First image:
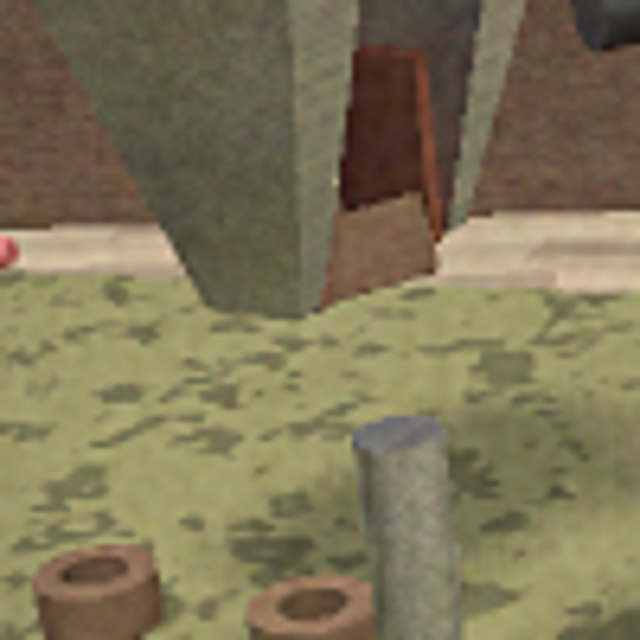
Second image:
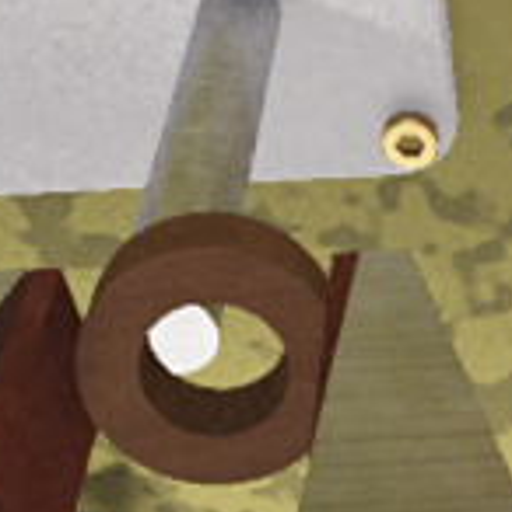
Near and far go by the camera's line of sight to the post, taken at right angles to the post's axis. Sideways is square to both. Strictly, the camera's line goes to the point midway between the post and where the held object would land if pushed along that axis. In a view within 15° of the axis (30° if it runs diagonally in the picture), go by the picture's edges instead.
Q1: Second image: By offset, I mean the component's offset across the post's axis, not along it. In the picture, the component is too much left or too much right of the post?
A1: Too much right
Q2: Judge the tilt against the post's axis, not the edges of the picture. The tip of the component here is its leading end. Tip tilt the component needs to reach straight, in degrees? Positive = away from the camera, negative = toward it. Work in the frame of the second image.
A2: -20°
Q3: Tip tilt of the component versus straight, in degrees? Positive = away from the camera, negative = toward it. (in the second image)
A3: +20°
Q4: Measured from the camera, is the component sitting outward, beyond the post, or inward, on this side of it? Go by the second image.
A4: Inward
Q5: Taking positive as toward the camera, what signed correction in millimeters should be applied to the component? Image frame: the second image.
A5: -11 mm
